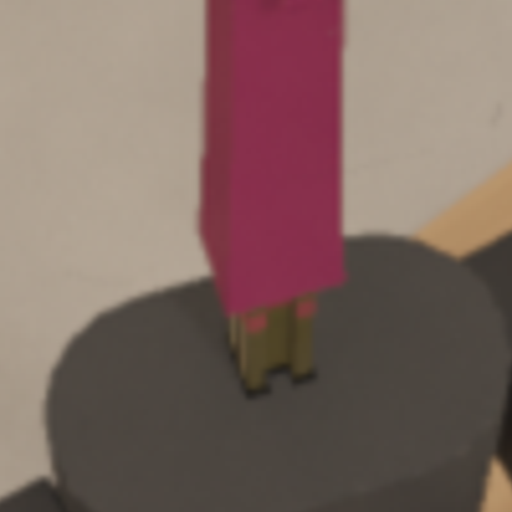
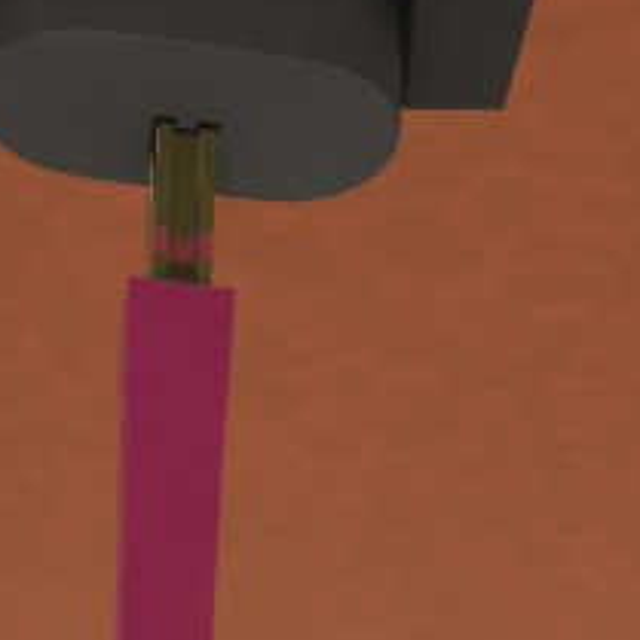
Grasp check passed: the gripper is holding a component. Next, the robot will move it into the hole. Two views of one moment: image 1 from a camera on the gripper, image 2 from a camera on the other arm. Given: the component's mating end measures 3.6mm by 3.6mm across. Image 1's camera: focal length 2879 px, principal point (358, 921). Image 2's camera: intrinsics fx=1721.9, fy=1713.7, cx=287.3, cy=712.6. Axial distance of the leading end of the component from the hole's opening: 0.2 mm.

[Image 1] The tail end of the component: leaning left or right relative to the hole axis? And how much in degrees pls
0.0°
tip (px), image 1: (269, 353)
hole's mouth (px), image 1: (270, 356)
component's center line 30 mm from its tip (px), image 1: (273, 58)
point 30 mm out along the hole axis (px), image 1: (275, 63)
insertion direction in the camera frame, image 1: [-0.04, 0.25, 0.97]
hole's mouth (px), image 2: (183, 139)
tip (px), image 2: (183, 142)
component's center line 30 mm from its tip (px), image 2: (164, 597)
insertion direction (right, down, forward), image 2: [0.02, -0.96, 0.27]
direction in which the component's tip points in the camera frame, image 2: [0.02, -0.96, 0.27]
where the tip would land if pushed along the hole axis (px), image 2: (183, 140)
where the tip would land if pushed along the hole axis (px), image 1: (269, 354)
